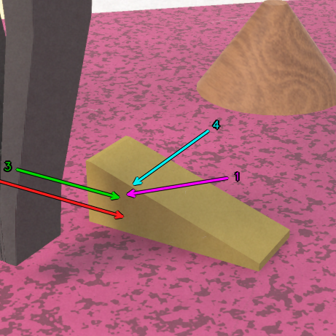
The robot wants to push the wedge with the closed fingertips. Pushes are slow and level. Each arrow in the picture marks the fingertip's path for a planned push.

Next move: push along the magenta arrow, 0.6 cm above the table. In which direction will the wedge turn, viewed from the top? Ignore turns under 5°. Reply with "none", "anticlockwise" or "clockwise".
anticlockwise
